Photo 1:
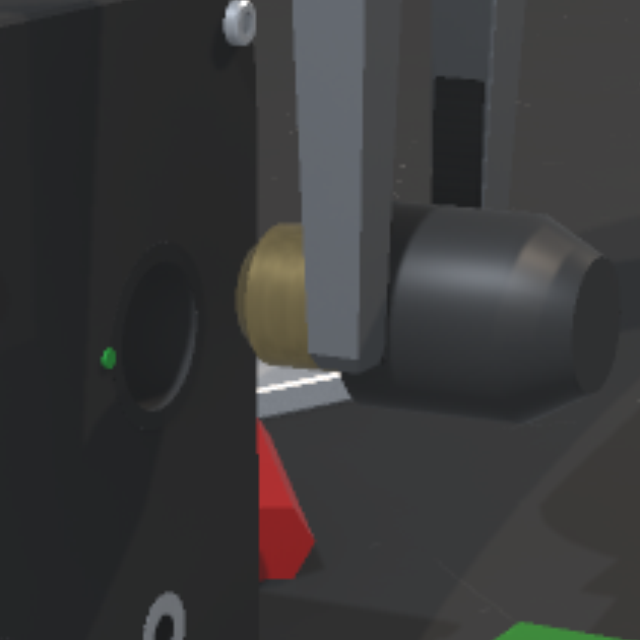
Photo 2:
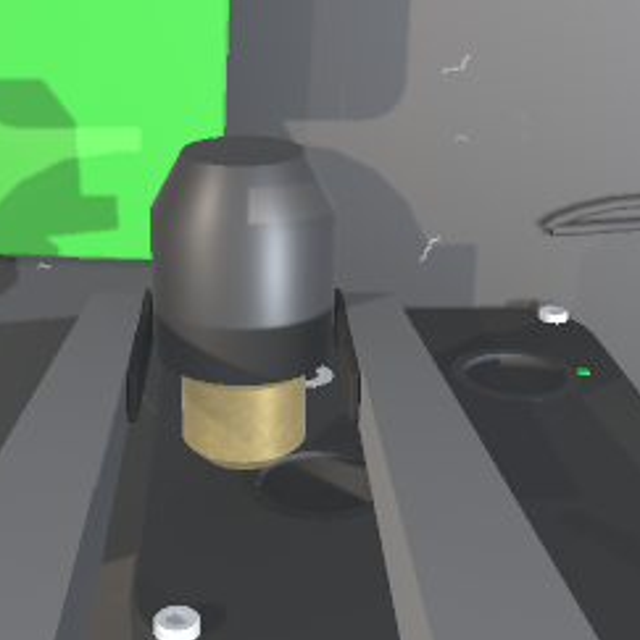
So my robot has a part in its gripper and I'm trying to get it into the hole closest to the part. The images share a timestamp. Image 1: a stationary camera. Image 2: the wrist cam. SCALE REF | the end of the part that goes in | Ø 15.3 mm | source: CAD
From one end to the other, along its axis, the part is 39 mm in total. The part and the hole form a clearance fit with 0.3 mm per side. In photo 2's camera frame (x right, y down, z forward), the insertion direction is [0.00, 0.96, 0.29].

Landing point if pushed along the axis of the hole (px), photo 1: (204, 286)
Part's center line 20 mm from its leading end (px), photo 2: (243, 300)

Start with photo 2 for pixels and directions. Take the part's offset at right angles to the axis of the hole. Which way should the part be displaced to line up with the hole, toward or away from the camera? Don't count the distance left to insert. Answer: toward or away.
away

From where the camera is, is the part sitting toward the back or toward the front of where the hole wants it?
front
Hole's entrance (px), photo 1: (159, 336)
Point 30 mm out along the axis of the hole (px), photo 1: (419, 369)
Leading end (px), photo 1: (259, 292)
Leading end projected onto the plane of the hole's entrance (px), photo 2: (244, 494)
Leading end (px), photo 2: (244, 447)
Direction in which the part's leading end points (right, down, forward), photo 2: [0.01, 0.95, 0.31]
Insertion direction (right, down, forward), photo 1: [-0.93, -0.13, 0.33]
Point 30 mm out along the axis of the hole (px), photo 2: (324, 263)
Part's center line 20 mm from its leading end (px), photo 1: (430, 309)
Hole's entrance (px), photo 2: (319, 480)

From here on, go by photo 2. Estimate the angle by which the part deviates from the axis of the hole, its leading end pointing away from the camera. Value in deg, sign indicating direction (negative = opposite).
1
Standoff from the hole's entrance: 6.6 mm
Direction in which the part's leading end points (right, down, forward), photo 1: [-0.94, -0.11, 0.34]

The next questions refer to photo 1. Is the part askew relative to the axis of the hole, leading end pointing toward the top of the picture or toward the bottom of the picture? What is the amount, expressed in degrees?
1° down
